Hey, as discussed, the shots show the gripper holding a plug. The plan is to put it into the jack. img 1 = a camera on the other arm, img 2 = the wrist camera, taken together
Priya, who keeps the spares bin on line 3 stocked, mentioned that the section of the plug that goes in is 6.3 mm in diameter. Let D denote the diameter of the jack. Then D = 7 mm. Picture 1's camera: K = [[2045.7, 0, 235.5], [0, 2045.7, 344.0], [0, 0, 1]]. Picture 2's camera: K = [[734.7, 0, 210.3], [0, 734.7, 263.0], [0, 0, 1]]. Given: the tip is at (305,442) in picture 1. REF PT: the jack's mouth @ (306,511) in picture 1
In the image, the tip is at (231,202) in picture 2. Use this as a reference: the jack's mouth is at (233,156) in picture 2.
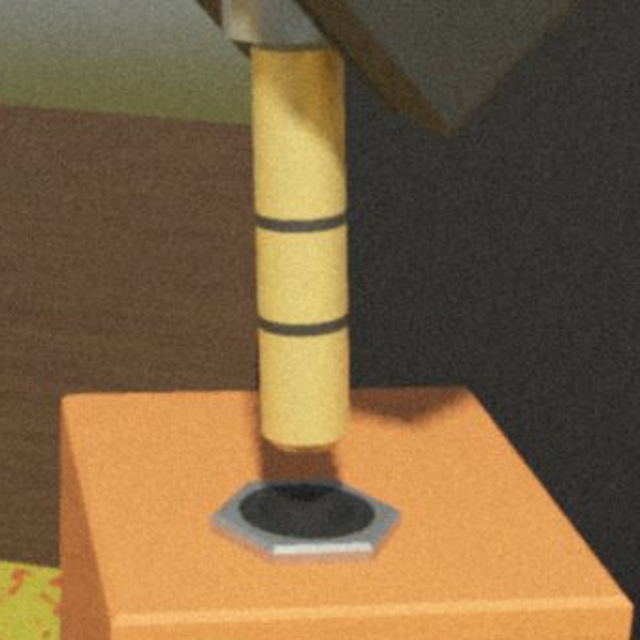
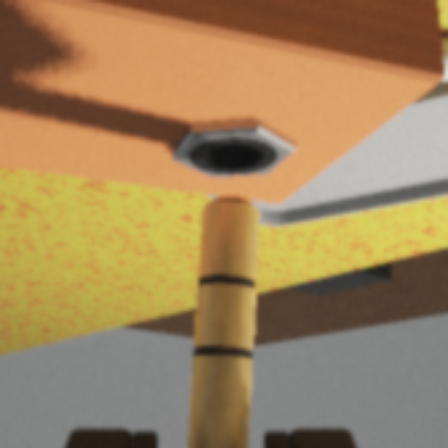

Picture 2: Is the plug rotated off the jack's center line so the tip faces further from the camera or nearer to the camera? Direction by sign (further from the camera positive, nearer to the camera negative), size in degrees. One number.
-2
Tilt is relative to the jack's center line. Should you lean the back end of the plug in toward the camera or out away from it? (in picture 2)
toward
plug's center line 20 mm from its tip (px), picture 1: (299,174)
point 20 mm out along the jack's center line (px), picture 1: (320,250)
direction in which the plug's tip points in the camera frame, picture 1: [0.03, 0.95, 0.30]
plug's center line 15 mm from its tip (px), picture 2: (223,335)
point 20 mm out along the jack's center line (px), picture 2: (234,330)
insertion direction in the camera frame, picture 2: [0.00, -0.96, 0.27]
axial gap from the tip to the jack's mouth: 5.4 mm
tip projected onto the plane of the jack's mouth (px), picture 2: (231,157)
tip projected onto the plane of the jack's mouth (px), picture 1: (302,510)
